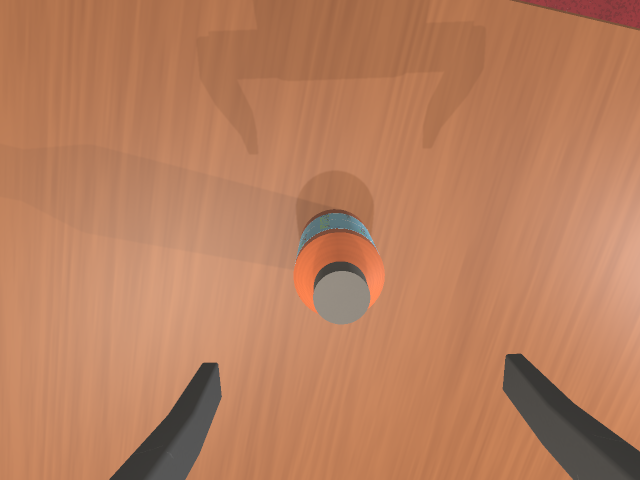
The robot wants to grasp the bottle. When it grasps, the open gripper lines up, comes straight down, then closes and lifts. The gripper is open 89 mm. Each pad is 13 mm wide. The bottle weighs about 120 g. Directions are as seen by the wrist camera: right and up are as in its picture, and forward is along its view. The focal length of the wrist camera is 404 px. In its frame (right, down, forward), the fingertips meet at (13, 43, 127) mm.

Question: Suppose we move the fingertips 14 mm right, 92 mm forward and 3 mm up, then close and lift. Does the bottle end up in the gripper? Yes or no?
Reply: No

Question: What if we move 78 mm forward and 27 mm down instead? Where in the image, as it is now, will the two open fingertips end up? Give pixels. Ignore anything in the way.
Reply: (257, 380) and (433, 375)

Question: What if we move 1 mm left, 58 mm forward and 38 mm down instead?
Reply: (249, 420) and (444, 415)
